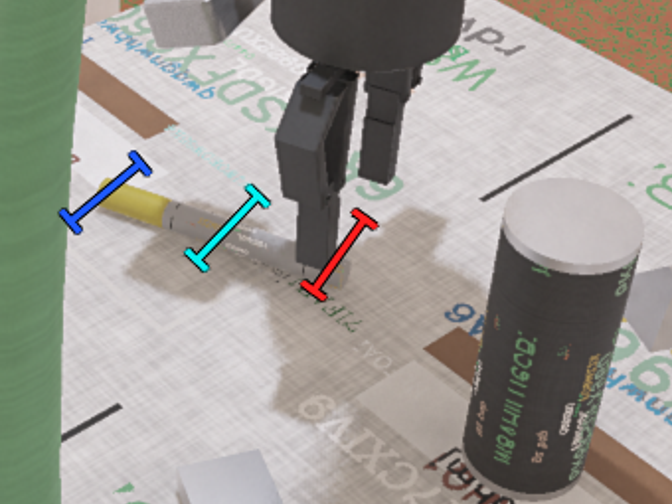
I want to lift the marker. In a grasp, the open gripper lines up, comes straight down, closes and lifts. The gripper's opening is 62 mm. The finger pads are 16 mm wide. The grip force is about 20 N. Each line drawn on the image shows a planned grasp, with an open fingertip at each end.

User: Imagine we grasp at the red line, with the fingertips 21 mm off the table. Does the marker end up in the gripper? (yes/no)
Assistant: no
